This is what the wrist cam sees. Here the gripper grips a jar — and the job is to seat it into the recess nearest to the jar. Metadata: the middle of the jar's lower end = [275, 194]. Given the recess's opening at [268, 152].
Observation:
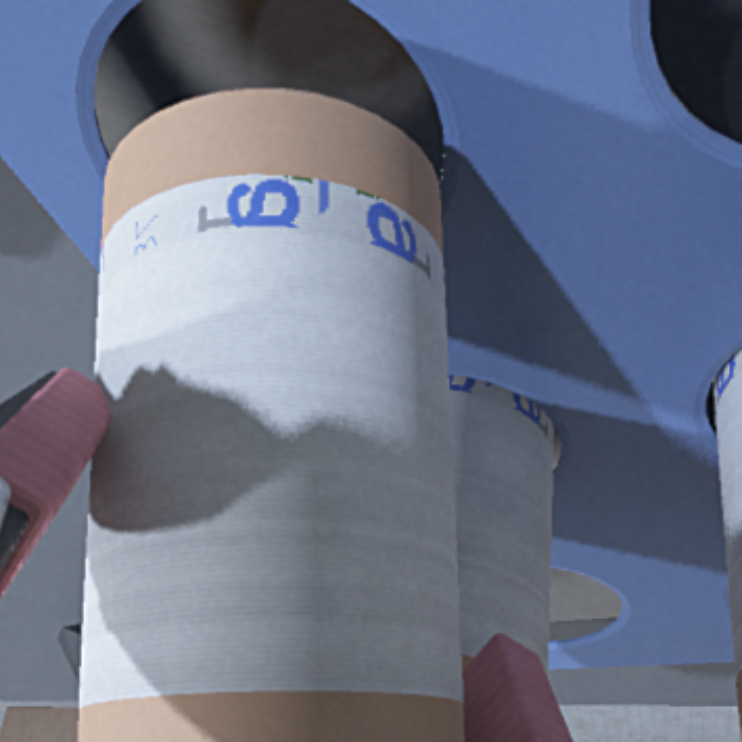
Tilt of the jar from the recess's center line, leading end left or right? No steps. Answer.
Left

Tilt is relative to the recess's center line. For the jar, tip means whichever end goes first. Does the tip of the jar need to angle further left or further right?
Further right

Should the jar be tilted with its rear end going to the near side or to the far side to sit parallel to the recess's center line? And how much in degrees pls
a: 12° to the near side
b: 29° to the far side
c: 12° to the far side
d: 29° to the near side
a

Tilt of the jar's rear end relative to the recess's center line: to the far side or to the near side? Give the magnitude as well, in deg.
Far side, 12°

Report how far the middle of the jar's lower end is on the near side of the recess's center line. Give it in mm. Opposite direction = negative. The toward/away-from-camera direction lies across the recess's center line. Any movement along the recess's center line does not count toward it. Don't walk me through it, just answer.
-1

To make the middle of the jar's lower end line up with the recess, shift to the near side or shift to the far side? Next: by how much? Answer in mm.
Near side, 1 mm

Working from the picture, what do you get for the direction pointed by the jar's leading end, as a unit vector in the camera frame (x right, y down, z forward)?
[-0.02, -0.97, 0.23]

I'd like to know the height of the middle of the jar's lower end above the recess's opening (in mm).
5 mm

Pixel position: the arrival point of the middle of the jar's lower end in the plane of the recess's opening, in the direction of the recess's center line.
[281, 165]
